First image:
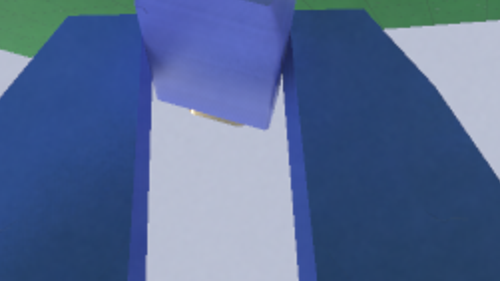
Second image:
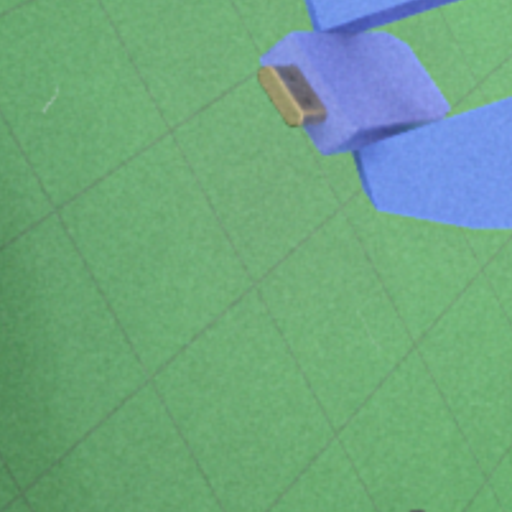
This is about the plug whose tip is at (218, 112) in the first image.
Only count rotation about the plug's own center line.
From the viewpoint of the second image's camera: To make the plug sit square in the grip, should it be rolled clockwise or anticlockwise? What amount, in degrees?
18° clockwise

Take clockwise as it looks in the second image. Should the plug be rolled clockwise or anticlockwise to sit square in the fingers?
clockwise

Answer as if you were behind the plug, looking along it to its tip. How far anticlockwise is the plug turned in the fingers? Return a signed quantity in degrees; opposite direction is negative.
-18
